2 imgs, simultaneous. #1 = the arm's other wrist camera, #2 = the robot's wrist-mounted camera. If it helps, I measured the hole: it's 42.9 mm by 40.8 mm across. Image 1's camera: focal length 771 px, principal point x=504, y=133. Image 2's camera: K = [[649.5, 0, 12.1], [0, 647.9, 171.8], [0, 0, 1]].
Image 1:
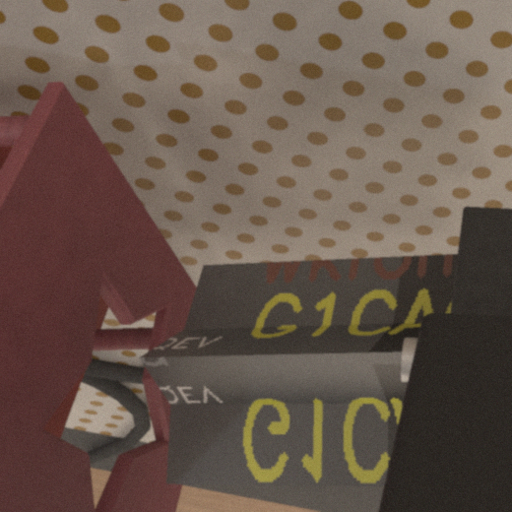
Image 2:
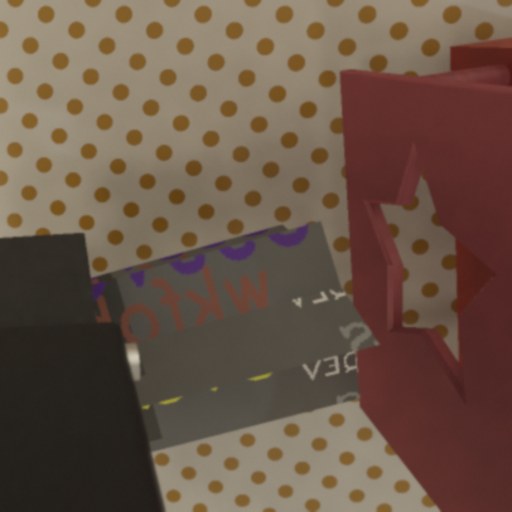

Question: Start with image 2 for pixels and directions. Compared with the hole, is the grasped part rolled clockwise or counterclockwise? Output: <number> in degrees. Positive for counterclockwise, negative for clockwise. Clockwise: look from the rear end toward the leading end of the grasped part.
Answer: -18
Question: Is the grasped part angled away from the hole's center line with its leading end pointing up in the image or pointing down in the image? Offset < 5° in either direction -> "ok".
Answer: Up
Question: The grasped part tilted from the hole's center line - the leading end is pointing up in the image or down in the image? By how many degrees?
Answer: Up, 9°
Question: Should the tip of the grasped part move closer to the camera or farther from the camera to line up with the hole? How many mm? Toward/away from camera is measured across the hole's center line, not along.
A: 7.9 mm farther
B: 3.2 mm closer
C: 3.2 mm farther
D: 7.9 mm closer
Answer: B
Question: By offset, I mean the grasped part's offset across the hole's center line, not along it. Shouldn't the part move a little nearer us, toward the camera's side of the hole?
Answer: Yes
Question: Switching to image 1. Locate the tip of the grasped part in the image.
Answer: x=204, y=372
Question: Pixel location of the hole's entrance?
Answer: x=123, y=393
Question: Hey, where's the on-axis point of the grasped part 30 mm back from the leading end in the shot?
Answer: x=364, y=369
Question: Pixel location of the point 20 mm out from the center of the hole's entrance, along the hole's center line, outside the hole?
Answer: x=232, y=390
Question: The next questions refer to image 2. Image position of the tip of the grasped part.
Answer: x=326, y=299
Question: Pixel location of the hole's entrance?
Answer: x=418, y=268
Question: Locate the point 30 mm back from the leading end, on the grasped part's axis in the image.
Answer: x=173, y=340
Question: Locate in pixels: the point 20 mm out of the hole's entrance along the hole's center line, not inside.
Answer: x=306, y=280
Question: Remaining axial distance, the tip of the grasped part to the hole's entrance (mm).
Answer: 16.2 mm
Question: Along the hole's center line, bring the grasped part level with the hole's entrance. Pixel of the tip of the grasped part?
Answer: x=415, y=290
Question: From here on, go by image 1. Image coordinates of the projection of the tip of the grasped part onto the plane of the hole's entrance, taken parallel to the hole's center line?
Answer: x=114, y=375
